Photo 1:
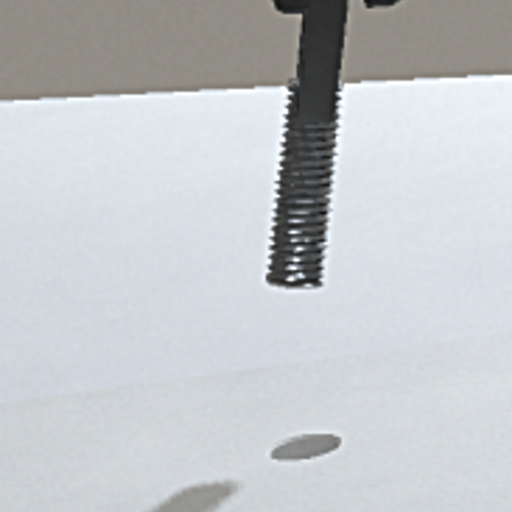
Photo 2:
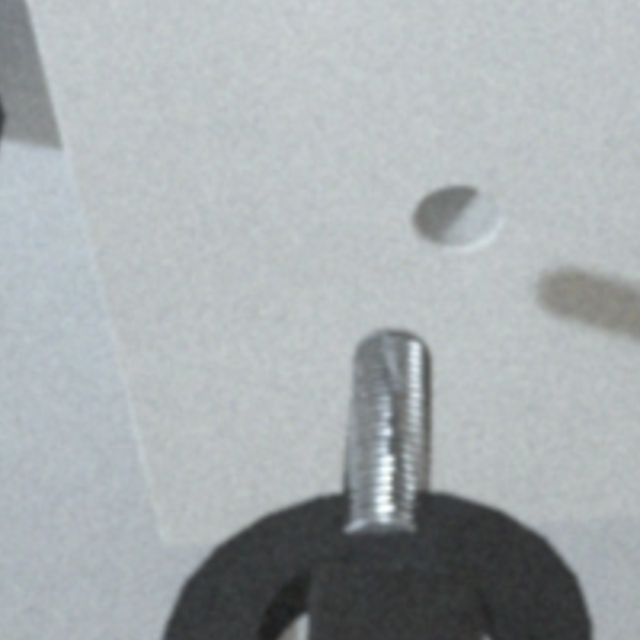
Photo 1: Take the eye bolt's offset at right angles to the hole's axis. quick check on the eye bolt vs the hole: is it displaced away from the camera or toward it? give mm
away from the camera, 7.7 mm
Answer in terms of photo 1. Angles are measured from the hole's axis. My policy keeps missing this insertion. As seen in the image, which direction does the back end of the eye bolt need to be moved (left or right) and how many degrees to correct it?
Left, 12 degrees
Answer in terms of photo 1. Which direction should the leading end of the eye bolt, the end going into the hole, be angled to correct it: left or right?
right
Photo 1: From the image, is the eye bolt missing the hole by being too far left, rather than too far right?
No
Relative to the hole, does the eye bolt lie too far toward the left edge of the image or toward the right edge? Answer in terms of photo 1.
It lies too far toward the right edge.
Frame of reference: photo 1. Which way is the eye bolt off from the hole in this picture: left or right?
right
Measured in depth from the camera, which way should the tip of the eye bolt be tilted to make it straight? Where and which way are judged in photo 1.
Away from the camera
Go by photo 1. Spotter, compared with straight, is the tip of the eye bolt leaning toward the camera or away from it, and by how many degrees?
Toward the camera, 3°
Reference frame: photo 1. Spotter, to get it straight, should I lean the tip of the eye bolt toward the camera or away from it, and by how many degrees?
Away from the camera, 3°
